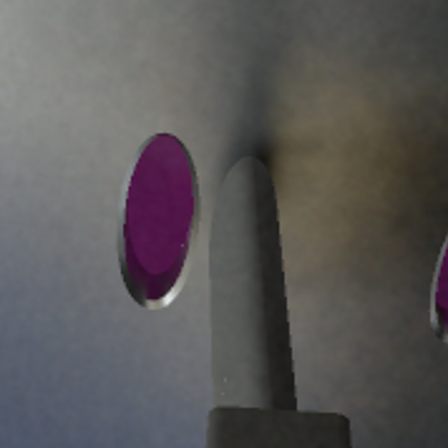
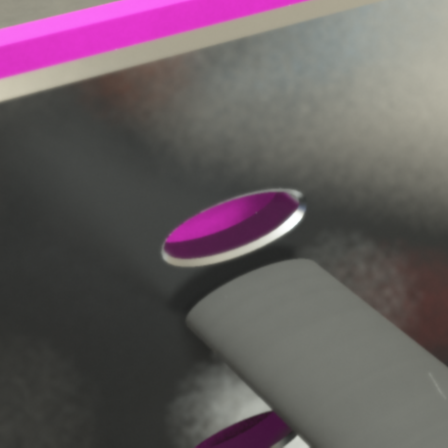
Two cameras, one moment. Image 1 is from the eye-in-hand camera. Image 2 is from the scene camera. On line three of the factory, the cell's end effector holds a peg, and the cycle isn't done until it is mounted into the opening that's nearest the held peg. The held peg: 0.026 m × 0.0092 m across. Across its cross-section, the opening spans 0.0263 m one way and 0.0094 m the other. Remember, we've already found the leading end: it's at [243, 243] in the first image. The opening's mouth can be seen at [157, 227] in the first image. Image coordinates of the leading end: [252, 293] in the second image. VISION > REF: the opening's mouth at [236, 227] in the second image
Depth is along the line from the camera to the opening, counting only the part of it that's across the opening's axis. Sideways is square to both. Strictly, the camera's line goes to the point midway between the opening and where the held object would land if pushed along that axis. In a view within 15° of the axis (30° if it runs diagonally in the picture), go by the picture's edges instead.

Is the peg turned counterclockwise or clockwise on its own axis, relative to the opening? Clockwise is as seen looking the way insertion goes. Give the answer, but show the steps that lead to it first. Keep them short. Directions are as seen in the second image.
Across its leading end, its midline runs from [187, 321] to [314, 267]
Matched to the opening, that would run from [187, 317] to [314, 271]
So it's rolled about 3° counterclockwise
So: Counterclockwise

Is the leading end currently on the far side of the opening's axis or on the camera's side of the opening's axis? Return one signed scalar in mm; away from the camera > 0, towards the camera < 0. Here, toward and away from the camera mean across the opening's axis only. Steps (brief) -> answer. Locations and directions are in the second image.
The second image: leading end at [252, 293], opening at [236, 227]
The first image: leading end at [243, 243], opening at [157, 227]
Let g be the gap along the axis, d the offset away from the second image's camera, and s the offset downward in the second image
s ≈ 6.9 mm
In the second image it looks 8.9 mm out along the axis: 0.67 g + 0.74 d - 0.02 s = 8.9
In the first image it looks 0.6 mm out along the axis: 0.55 g - 0.56 d + 0.62 s = 0.6
Solving: g = 3.0 mm, d = 9.5 mm
So: 9.5

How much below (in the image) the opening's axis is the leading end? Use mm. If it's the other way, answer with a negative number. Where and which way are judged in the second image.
6.9

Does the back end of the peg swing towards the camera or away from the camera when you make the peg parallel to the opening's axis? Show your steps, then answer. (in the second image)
Leading end at [252, 293]
30 mm back along its center line: [364, 392]
If it were straight, that would be at [364, 384]
The difference has a component of 4.4 px away from the camera
At about 4.36 px/mm, that's 4.4 / 4.36 = 1.0 mm
Its back end leans asin(1.0 / 30) = 2° that way, so its leading end points towards the camera
So: Towards

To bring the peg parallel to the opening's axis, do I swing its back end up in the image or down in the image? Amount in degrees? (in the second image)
2° up

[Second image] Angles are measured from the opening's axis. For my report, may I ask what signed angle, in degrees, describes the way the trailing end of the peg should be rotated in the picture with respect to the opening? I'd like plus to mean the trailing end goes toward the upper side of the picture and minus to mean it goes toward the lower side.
+2°
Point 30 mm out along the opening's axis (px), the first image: [142, 368]
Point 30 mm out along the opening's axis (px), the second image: [348, 311]
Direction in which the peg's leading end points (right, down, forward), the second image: [-0.50, -0.42, 0.76]
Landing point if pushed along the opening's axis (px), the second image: [243, 286]
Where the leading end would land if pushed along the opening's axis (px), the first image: [243, 231]
